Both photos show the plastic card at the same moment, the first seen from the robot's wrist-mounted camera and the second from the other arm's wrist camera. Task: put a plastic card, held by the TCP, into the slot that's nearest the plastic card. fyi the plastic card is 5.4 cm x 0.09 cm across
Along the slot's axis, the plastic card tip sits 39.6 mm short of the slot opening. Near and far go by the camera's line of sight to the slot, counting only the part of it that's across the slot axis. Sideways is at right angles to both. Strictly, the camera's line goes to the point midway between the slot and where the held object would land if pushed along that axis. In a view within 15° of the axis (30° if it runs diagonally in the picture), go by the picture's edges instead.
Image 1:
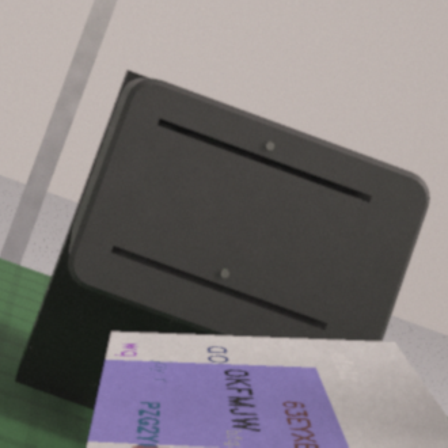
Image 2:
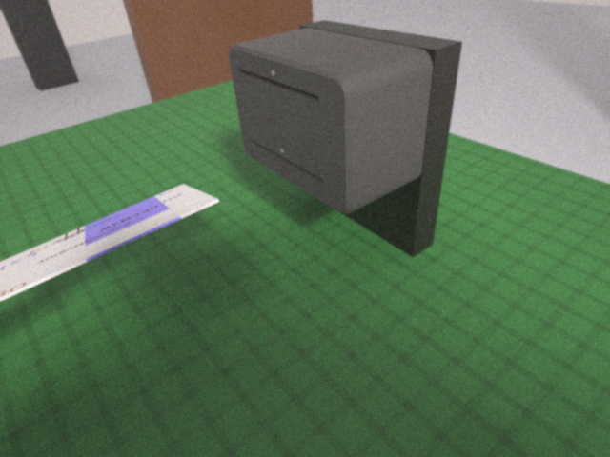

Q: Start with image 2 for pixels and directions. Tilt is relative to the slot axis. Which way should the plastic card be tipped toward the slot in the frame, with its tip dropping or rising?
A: dropping

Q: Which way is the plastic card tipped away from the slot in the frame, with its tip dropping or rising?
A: rising

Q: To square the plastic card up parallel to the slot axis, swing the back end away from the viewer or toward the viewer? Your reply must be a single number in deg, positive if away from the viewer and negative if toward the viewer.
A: -6

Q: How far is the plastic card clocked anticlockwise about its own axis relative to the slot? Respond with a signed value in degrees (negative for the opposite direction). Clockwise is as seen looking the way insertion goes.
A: +19
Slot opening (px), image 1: (219,288)
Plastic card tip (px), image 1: (251,338)
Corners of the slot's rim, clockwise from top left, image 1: (115,246), (325,322), (323,329), (112,253)
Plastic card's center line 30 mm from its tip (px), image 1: (269,410)
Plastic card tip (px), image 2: (199,191)
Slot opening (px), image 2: (282,158)
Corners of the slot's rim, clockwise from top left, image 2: (250,138), (322,179), (322,183), (250,142)
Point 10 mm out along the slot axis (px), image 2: (263,166)
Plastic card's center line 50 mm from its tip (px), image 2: (65,249)
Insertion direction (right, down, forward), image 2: [0.79, -0.40, 0.46]
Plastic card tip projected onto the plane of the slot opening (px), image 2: (282,158)
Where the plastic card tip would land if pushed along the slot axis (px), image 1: (220,286)

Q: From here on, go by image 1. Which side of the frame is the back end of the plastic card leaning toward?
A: Left

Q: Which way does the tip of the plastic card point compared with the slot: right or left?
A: Right
